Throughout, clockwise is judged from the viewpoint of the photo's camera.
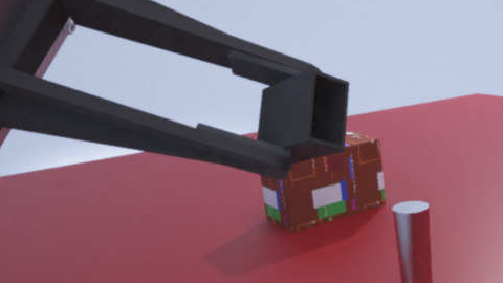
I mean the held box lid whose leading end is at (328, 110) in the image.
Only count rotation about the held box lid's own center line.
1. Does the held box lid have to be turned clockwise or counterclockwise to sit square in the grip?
Clockwise
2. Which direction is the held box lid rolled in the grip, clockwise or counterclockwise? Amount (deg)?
Counterclockwise, 16°
